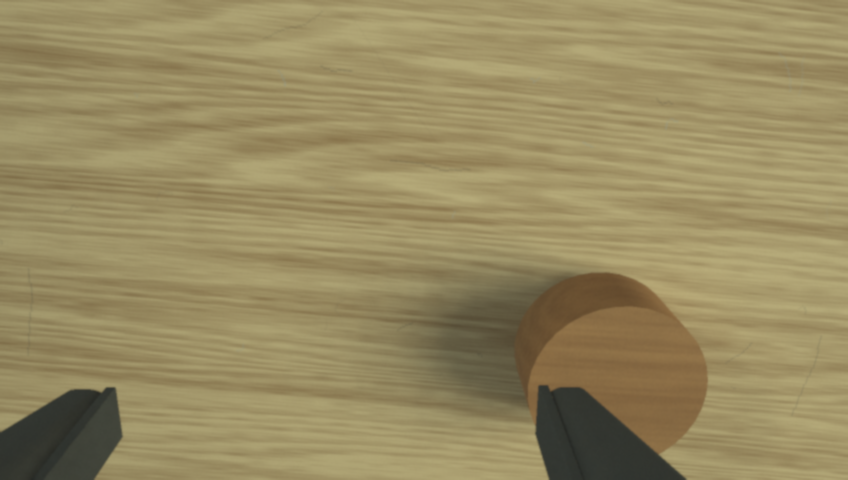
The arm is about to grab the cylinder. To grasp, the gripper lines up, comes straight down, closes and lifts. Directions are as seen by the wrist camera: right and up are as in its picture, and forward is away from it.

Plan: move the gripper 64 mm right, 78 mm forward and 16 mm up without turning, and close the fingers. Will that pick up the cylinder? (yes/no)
no

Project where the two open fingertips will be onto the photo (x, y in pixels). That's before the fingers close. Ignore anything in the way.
(487, 279) and (730, 279)

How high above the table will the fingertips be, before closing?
18 mm

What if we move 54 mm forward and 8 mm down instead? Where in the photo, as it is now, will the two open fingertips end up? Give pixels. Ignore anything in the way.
(219, 388) and (499, 387)

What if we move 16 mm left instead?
(15, 411) and (432, 409)

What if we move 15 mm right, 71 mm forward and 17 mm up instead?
(298, 279) and (552, 279)

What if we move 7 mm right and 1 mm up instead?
(163, 403) and (579, 401)

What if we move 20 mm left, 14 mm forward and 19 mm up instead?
(42, 282) and (412, 282)
